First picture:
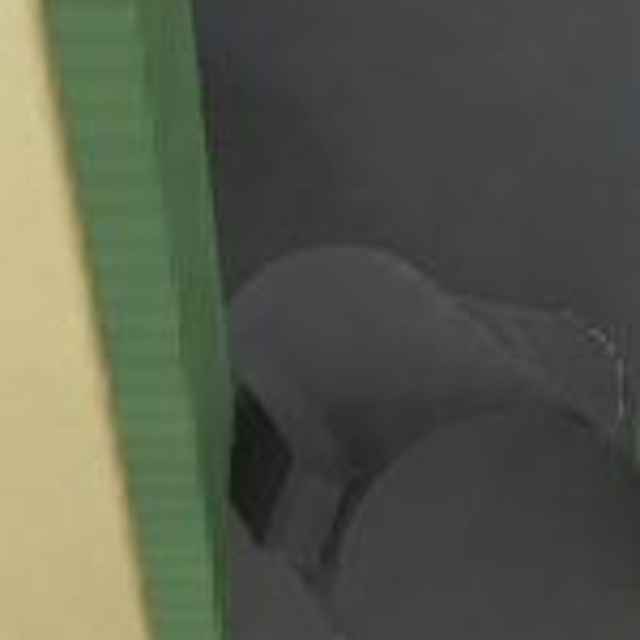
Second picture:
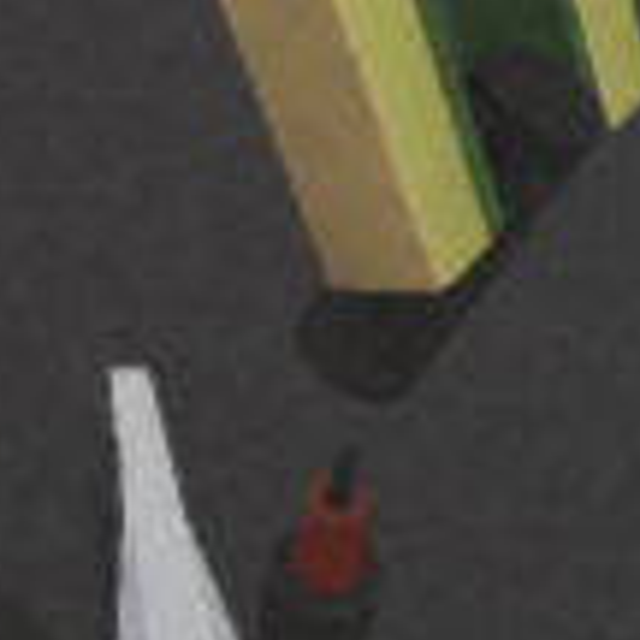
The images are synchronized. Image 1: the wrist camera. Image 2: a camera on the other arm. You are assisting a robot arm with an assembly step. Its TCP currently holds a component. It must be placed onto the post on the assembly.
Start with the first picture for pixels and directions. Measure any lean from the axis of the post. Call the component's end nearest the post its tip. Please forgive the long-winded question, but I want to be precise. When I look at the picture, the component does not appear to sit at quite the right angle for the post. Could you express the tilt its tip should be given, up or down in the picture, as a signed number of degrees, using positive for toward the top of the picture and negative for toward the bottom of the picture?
-12°
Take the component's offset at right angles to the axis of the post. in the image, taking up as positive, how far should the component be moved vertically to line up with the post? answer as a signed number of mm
-1.3 mm
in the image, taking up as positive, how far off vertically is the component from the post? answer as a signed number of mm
+1.3 mm
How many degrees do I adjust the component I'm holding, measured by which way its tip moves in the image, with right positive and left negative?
20°
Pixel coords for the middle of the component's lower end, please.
(335, 377)
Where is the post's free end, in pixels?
(384, 403)
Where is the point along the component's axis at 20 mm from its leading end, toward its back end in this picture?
(428, 488)
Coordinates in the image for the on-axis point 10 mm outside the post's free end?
(352, 405)
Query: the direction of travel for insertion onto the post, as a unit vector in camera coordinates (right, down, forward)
[0.13, -0.06, 0.99]
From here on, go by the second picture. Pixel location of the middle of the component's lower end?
(352, 357)
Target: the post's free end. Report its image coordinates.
(348, 451)
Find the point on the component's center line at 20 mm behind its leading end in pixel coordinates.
(462, 204)
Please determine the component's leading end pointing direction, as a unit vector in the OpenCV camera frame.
[-0.35, 0.67, 0.66]
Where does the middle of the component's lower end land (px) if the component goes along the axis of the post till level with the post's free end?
(335, 445)
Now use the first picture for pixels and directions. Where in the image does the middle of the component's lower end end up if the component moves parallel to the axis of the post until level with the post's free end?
(381, 376)
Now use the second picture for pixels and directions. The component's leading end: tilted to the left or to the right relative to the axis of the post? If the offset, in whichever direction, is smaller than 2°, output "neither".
left
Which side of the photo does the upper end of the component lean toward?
The right.
